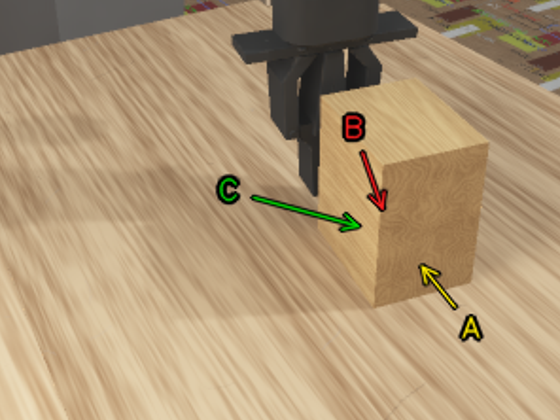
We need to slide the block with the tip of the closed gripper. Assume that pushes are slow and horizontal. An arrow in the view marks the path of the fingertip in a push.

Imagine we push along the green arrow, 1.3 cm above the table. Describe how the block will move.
It slides, and turns clockwise by about 10° (seen from above).
